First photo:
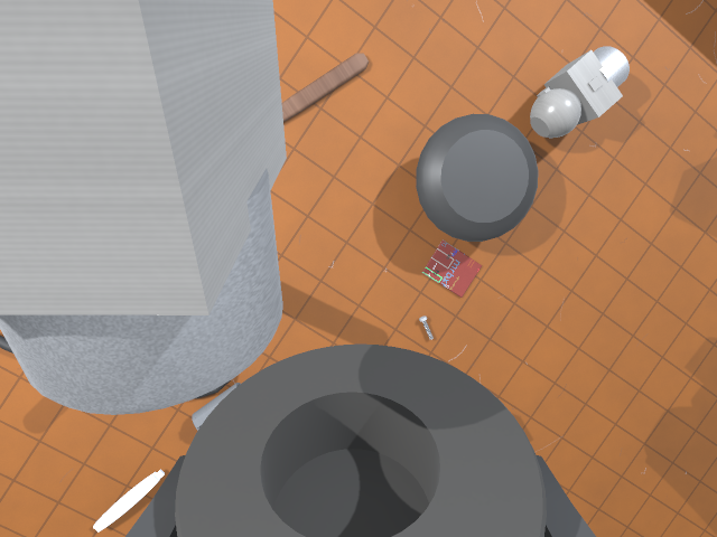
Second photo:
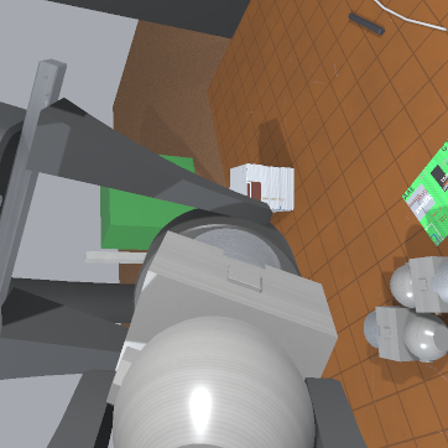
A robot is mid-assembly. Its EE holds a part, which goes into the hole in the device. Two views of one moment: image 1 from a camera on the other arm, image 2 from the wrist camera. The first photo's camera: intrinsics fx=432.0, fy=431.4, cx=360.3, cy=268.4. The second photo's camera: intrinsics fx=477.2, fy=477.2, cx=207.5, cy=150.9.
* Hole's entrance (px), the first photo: x=350, y=455
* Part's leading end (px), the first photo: x=167, y=326
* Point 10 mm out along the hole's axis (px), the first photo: x=350, y=410
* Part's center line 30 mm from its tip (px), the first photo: x=91, y=66
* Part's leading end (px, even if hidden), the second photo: x=228, y=278
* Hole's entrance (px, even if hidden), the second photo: x=217, y=301
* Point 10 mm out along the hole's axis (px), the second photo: x=217, y=317
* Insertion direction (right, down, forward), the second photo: [0.03, -0.20, 0.98]
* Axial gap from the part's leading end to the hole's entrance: 2.89 cm
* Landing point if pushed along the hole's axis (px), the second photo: x=227, y=237
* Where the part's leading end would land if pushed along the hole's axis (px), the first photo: x=205, y=478
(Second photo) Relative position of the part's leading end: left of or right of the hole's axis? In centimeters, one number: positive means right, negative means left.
+0.33
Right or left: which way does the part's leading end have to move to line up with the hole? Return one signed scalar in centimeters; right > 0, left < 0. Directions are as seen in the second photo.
-0.33
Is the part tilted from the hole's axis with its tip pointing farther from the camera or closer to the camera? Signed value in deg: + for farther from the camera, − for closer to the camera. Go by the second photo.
+1
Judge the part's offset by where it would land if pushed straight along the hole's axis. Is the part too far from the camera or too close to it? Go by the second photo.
Too close to the camera, by 23.0 mm.
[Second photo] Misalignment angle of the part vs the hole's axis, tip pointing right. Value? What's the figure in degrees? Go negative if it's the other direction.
+4
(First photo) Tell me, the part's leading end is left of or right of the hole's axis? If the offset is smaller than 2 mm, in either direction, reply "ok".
Left
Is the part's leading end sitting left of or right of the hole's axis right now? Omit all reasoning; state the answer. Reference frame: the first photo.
Left
